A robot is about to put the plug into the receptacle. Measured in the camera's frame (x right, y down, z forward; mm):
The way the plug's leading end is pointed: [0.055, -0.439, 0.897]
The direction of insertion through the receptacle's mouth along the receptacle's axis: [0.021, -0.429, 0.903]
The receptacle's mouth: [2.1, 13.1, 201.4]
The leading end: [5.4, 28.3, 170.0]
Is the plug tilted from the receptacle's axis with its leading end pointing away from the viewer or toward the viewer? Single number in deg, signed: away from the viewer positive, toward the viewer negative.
-1
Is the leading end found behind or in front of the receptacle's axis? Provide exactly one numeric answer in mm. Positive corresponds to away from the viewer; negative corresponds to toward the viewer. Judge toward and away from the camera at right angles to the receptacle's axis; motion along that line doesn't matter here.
0.2
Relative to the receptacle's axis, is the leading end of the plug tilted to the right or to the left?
right
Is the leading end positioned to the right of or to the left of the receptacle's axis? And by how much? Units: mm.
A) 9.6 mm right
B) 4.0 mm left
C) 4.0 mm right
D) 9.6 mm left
C
